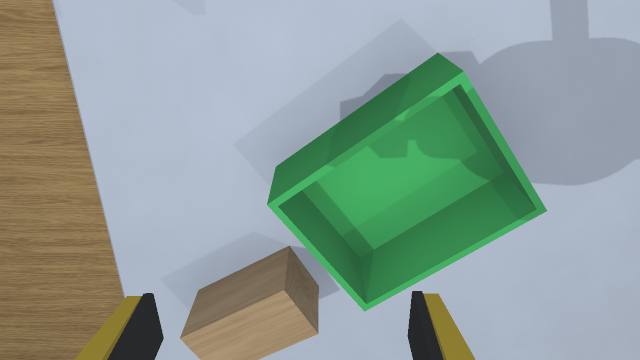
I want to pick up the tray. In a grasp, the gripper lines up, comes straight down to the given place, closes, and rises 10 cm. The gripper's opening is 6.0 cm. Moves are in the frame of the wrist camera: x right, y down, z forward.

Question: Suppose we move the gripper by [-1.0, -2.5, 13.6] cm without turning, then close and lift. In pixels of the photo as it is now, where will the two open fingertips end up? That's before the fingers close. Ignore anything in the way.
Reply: [231, 194] and [340, 193]

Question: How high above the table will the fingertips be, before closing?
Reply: 3.0 cm

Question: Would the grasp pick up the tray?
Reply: Yes
